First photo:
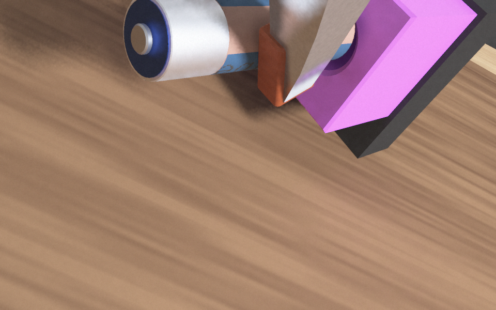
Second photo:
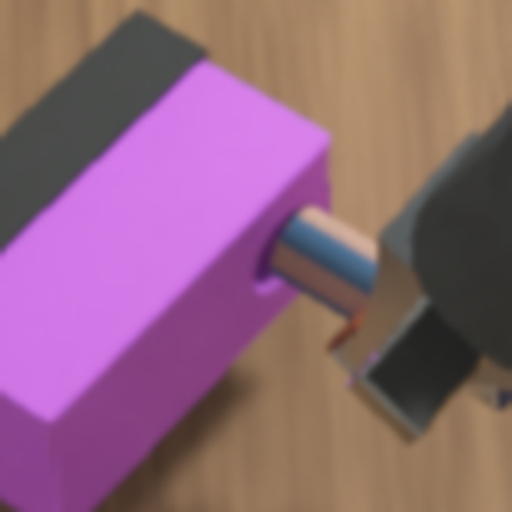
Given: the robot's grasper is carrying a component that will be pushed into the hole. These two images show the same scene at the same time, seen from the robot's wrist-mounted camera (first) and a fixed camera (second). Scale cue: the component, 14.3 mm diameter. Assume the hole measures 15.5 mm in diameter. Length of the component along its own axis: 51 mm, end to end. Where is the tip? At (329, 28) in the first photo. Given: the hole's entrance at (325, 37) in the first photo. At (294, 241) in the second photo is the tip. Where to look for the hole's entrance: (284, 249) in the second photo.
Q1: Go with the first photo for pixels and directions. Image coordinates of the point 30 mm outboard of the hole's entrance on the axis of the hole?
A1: (232, 44)

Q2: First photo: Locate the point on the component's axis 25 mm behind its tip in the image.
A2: (252, 32)

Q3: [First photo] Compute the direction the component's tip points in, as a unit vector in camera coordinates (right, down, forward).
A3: [0.71, -0.19, 0.67]

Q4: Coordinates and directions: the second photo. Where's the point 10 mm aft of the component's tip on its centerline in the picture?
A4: (338, 268)

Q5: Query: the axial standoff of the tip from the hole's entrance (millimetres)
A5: 2

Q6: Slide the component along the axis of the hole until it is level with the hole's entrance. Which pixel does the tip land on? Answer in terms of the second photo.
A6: (285, 236)

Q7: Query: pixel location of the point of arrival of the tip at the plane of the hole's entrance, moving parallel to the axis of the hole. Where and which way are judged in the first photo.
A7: (334, 28)

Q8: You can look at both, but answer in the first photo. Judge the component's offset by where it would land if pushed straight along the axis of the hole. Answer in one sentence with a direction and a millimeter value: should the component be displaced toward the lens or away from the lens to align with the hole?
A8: It should be displaced 3 mm away from the lens.

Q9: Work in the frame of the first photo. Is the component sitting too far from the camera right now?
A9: No

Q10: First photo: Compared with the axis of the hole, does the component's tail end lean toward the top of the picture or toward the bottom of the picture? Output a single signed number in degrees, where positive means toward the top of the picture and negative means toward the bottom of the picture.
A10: 0

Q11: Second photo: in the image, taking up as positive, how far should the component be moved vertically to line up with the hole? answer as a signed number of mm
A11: -2 mm

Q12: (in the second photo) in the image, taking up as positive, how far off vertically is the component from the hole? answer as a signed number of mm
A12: +2 mm
